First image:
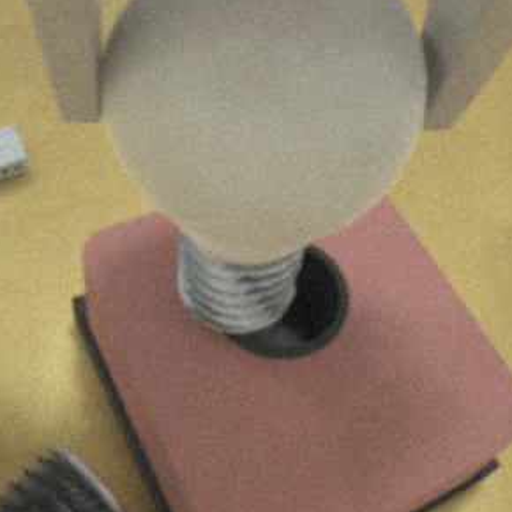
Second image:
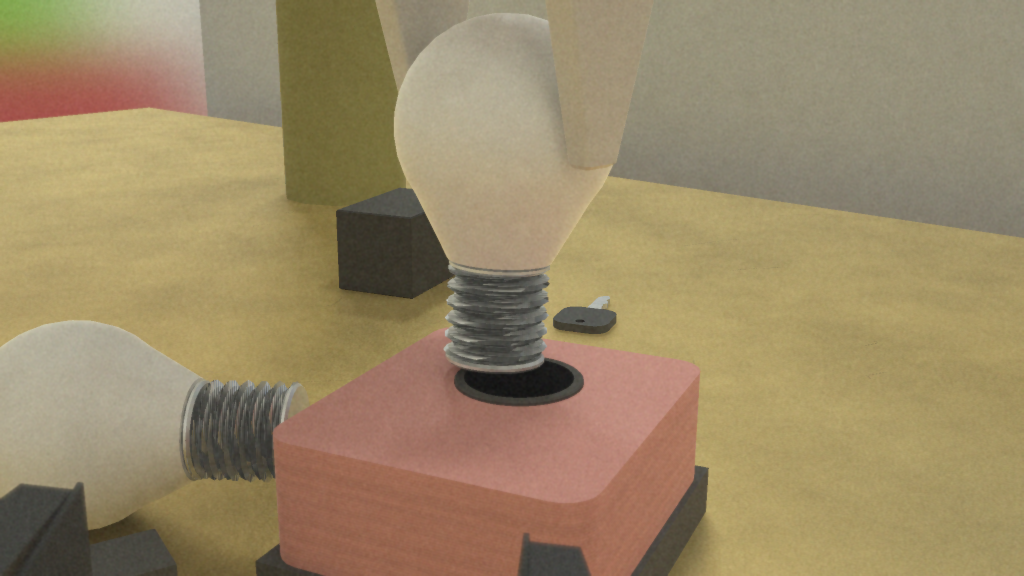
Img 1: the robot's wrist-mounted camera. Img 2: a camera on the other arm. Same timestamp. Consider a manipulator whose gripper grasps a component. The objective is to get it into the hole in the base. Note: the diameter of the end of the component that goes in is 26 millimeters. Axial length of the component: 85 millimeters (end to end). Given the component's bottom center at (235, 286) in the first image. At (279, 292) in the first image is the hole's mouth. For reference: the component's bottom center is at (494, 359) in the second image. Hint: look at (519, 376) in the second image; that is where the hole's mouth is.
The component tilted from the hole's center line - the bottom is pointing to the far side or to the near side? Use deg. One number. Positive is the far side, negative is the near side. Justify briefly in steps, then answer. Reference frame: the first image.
If it were straight, the component would be seen about 31° from end-on
It's seen about 35° from end-on
Its tail end leans 35 - 31 = 4° to the far side, so its bottom points to the near side
Answer: -4
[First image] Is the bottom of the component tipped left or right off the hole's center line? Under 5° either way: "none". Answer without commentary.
none
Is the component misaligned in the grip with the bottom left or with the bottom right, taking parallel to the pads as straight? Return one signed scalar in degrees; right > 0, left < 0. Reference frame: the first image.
1
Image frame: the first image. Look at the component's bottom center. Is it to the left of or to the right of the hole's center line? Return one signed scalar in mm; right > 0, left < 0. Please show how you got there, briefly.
Bottom at (235, 286), hole at (279, 292)
Gap along the axis ≈ 1.5 mm
Pushed straight in, it lands at (234, 290)
Its miss has a component of 44.3 px left
Scale that way ≈ 4.51 px/mm
Offset = 44.3 / 4.51 = 9.8 mm
Answer: -9.8
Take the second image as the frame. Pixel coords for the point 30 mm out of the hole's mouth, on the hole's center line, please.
(519, 258)
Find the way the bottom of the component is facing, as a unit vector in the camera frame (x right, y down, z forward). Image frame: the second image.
[-0.05, 0.97, 0.22]
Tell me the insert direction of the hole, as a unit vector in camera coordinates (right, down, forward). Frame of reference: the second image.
[-0.01, 0.96, 0.28]
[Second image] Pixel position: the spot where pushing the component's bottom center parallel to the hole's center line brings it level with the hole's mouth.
(494, 365)
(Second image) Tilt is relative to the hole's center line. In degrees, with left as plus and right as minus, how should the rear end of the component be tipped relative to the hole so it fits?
+3°
